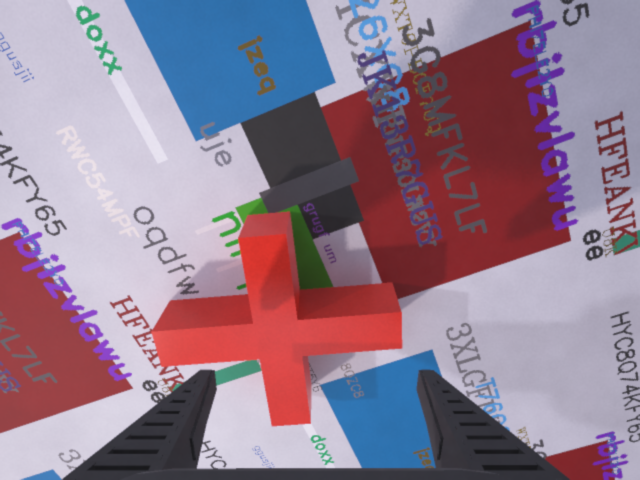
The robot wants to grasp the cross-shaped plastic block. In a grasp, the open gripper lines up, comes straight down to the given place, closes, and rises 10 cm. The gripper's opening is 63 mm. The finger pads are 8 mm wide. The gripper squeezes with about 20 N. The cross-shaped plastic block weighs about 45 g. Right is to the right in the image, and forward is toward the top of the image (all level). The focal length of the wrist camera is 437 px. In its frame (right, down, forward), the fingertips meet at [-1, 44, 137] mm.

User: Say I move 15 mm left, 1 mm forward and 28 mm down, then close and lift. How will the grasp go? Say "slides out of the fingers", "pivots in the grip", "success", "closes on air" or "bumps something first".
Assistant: bumps something first
